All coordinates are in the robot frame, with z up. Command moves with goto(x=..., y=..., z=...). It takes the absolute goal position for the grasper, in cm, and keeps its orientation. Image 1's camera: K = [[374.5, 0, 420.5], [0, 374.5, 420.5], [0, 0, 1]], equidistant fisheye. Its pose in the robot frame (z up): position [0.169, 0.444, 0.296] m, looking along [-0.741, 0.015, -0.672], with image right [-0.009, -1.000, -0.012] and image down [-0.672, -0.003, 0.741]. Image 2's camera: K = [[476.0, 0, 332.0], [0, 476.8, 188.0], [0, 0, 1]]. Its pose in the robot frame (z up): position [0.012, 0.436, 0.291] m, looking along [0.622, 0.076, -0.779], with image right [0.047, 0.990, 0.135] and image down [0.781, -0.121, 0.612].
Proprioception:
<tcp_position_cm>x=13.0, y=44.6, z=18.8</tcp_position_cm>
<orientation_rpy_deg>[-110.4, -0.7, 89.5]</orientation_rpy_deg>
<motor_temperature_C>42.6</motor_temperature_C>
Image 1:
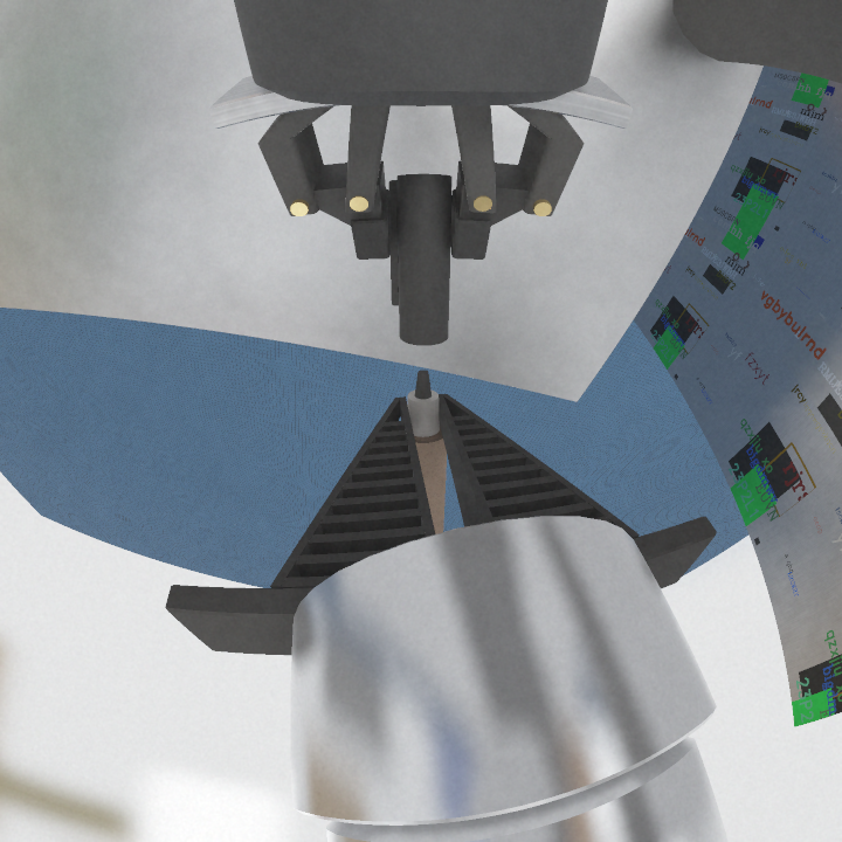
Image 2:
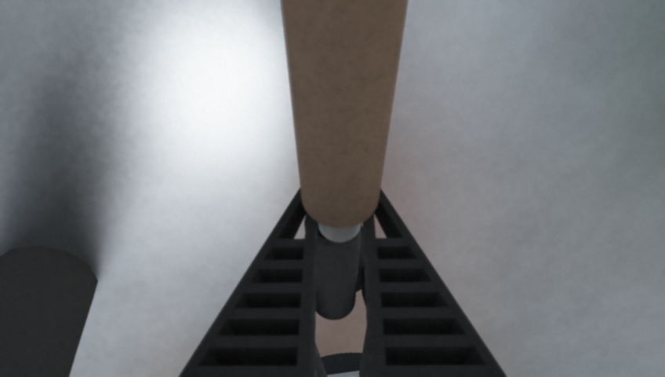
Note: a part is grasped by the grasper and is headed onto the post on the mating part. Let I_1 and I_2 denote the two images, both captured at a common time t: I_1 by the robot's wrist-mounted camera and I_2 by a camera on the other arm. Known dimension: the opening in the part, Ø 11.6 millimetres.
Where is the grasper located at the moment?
x=13.0, y=44.6, z=18.8
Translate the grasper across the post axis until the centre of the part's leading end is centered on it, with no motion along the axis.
goto(x=13.3, y=44.6, z=19.7)
